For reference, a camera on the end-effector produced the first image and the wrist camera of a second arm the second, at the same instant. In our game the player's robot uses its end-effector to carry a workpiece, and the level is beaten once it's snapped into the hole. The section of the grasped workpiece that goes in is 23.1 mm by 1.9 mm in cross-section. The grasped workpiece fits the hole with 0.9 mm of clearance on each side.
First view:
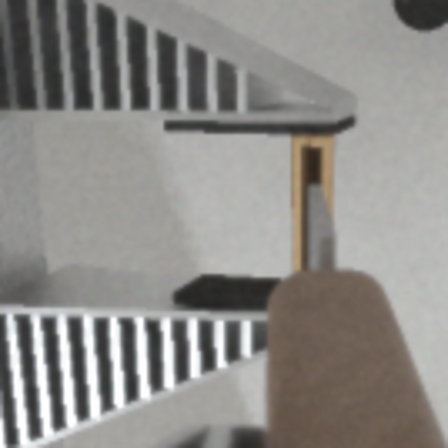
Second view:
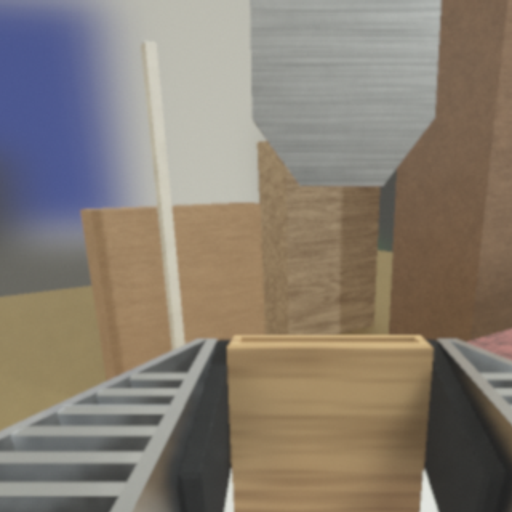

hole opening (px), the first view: (311, 222)
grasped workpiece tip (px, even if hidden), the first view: (313, 255)
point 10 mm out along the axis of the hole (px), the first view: (308, 233)
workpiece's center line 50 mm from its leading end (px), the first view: (328, 347)
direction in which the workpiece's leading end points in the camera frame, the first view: [-0.02, -0.42, 0.91]
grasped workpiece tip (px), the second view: (341, 185)
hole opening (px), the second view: (328, 339)
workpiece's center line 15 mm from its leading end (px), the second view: (343, 58)
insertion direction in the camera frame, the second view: [0.00, 0.95, 0.30]
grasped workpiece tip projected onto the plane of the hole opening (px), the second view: (338, 337)
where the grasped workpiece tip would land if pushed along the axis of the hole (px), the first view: (318, 230)

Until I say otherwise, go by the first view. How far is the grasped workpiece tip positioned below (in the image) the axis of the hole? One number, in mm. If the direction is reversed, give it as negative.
1.4

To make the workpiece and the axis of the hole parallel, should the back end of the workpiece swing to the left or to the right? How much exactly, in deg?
left, 4°

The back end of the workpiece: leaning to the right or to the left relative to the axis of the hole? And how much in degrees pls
right, 4°

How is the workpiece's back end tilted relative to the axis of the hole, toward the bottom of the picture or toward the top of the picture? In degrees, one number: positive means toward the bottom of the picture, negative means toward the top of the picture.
0

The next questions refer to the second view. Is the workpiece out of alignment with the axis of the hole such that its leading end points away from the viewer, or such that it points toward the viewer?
toward

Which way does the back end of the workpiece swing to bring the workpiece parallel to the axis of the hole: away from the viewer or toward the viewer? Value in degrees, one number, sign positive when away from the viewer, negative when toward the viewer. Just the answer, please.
-4
